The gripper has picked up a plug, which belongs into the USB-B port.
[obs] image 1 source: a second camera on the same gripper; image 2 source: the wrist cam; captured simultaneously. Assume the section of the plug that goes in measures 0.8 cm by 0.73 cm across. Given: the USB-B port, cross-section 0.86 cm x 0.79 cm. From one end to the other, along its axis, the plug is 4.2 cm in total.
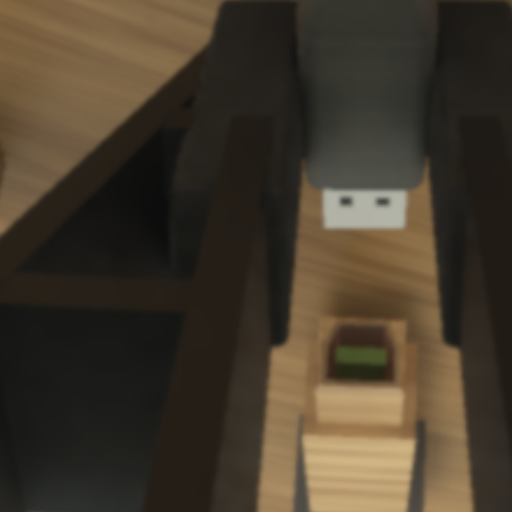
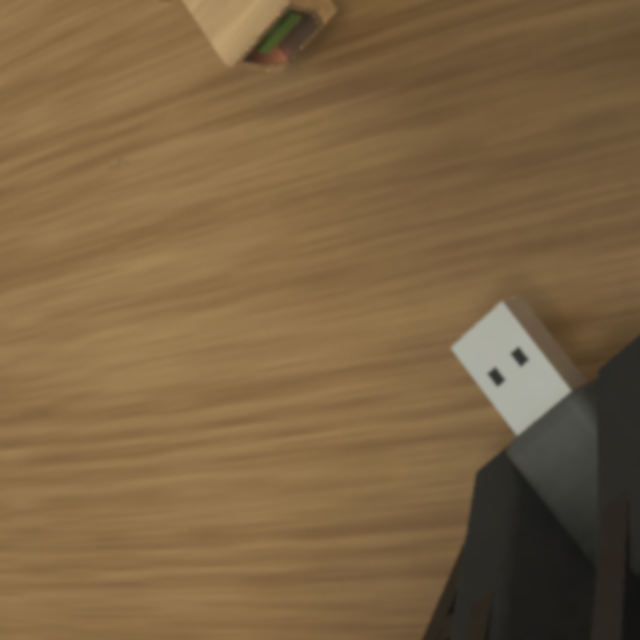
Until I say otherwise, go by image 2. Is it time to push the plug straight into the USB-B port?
Not yet. Turn the plug 2° clockwise, as seen from its tail end. Then push it straight in.
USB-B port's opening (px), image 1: [361, 353]
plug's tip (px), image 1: [364, 198]
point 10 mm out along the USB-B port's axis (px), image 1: [361, 322]
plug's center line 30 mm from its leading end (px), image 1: [366, 22]
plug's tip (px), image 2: [490, 318]
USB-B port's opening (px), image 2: [284, 38]
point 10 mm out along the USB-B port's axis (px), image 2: [329, 101]
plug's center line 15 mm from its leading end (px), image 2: [576, 430]
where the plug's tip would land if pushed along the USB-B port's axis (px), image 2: [284, 39]
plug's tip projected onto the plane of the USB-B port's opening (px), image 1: [362, 351]
